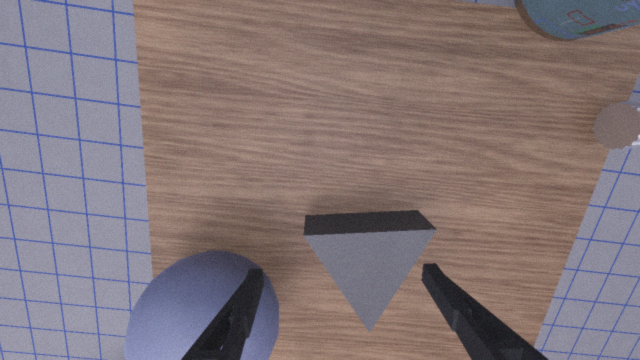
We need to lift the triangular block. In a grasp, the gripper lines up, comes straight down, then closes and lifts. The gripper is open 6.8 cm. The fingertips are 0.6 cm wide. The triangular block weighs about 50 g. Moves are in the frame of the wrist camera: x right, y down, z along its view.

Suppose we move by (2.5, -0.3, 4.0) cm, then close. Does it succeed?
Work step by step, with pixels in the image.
Open fingertips: (322, 246) and (439, 242)
Their height above the table: 1.1 cm
Way in: a finger hits the triangular block at (321, 254).
Answer: No.

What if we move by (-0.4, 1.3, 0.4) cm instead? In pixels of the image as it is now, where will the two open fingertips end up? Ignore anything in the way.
(257, 303) and (410, 298)

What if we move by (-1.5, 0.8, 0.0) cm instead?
(228, 294) and (386, 289)

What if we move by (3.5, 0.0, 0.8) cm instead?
(343, 270) and (491, 266)
